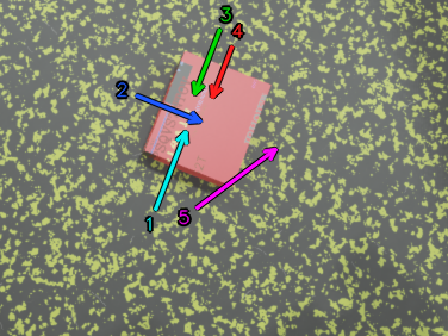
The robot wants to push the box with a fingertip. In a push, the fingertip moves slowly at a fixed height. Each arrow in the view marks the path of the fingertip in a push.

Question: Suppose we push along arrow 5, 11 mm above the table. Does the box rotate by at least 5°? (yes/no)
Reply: yes
